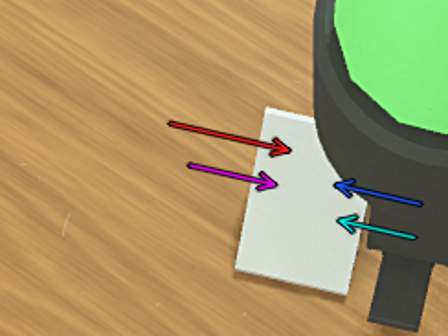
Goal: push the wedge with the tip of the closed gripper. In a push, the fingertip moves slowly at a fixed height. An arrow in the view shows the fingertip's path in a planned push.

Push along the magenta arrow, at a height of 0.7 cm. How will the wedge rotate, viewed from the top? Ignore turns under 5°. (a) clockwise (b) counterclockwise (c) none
c
